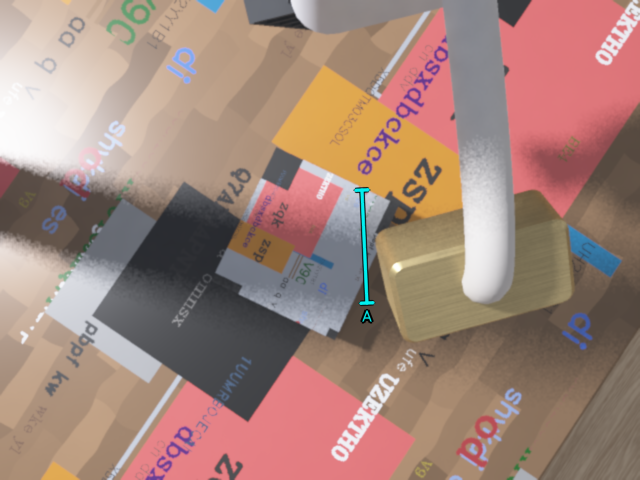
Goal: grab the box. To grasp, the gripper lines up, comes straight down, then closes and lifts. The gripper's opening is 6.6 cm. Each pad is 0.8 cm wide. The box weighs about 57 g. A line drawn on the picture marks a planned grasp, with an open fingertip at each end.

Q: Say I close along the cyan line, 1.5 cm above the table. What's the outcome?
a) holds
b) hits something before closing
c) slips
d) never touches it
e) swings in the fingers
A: b

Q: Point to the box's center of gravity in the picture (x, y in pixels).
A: [305, 244]
